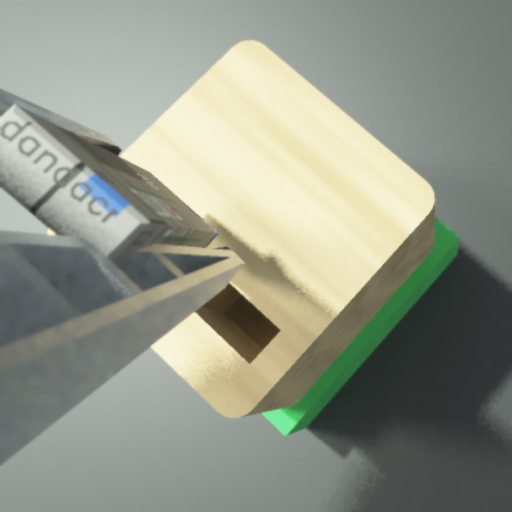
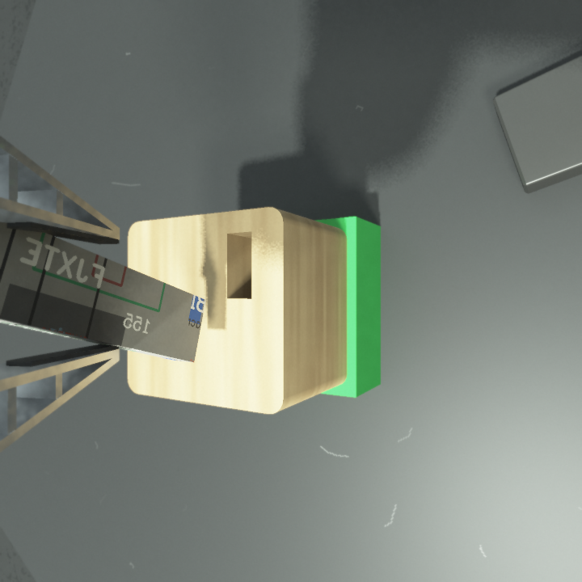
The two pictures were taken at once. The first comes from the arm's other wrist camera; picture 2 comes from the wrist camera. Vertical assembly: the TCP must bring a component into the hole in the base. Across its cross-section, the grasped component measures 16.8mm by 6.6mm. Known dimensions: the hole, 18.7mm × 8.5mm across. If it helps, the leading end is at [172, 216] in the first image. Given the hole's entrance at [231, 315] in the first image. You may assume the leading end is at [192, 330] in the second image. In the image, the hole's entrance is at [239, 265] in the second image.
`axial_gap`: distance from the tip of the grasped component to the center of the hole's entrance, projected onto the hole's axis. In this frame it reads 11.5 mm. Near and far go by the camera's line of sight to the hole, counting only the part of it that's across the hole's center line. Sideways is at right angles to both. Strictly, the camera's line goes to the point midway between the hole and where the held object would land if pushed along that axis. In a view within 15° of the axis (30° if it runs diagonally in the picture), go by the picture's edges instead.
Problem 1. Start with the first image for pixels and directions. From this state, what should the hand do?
Swing the component's tail end 5 deg toward the top of the picture and 15 deg to the far side, pivoting on its leading end. Shift the component 11.9 mm toward the bottom of the picture and 15.1 mm to the near side. Then guide it straight in.
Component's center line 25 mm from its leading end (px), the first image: [143, 209]
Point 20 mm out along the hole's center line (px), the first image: [196, 304]
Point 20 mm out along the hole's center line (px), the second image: [190, 261]
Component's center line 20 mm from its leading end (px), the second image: [135, 312]
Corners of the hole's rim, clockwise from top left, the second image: [227, 233], [251, 231], [251, 298], [227, 298]
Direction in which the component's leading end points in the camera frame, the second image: [0.47, 0.28, 0.84]
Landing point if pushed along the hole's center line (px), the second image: [219, 327]
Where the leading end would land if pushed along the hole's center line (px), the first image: [194, 229]

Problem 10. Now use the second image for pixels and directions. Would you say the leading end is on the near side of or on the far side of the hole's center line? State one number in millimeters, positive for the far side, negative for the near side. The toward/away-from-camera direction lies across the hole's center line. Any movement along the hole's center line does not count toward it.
7.4

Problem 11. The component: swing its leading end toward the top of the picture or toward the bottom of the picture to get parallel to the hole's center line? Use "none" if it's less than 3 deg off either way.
Up

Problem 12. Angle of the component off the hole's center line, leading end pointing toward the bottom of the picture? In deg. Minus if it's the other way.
16

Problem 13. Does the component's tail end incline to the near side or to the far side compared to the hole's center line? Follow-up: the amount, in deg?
Near side, 1 deg
